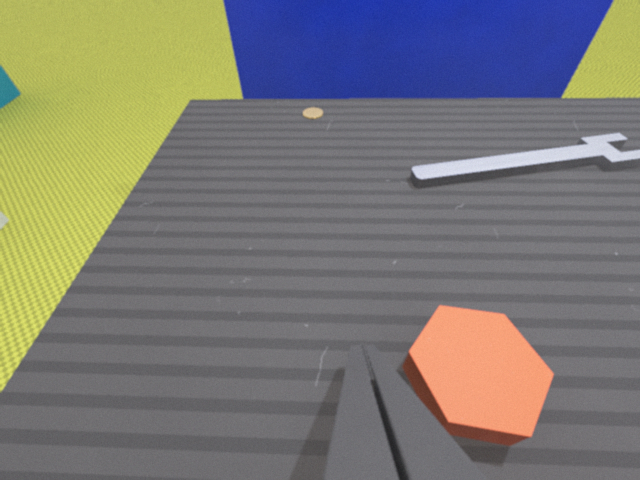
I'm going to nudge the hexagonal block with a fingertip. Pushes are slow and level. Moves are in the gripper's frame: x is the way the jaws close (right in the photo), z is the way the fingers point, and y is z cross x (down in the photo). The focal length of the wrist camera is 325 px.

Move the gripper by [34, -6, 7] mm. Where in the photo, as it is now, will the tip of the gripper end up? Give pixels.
[433, 336]

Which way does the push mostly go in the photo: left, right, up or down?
right

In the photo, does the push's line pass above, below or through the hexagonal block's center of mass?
Above it

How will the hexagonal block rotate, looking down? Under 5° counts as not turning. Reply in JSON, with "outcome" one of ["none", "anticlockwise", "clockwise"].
{"outcome": "clockwise"}
